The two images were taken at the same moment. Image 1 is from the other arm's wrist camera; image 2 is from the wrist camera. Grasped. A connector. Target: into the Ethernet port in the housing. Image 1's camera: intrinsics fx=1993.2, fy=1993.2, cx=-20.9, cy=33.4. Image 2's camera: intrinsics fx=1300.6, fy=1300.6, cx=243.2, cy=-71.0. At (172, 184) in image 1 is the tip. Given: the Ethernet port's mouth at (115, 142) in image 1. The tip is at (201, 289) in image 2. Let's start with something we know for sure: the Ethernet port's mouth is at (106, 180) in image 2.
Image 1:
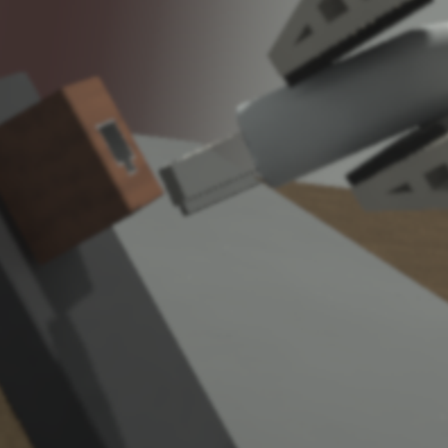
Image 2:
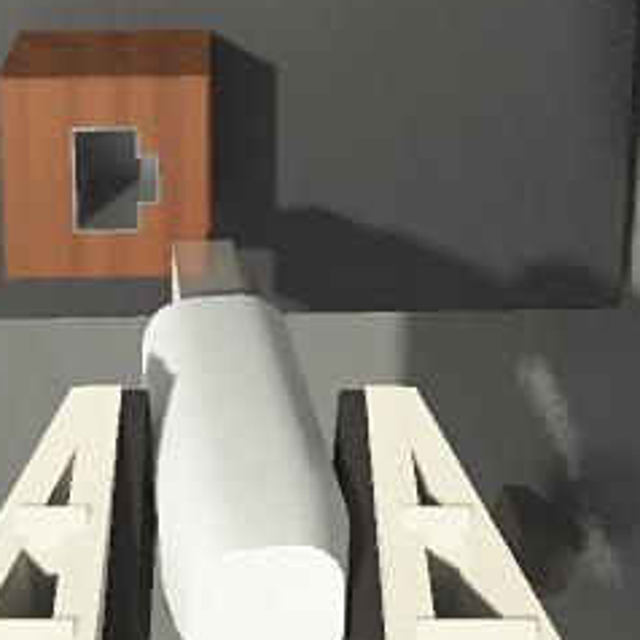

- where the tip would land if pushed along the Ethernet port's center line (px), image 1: (134, 205)
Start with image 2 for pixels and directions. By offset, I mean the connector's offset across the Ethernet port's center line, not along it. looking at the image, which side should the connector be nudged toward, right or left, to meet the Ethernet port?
left
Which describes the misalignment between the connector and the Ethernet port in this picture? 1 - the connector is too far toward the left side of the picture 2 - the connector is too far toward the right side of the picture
2
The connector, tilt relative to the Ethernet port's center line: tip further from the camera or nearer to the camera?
further
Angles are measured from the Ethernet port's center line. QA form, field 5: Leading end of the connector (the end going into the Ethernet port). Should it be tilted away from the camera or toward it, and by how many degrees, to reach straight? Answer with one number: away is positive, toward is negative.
-2°
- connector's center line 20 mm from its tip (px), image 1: (283, 135)
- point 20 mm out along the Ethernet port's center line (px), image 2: (92, 261)
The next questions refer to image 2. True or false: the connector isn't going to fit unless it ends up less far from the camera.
True
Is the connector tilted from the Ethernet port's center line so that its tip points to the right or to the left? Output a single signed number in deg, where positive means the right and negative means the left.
-5
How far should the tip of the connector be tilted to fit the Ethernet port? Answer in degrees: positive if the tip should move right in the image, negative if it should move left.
+5°
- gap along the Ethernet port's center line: 7.3 mm
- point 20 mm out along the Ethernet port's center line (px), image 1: (216, 84)
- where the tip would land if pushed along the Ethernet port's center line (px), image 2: (201, 259)
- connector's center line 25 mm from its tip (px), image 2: (226, 413)
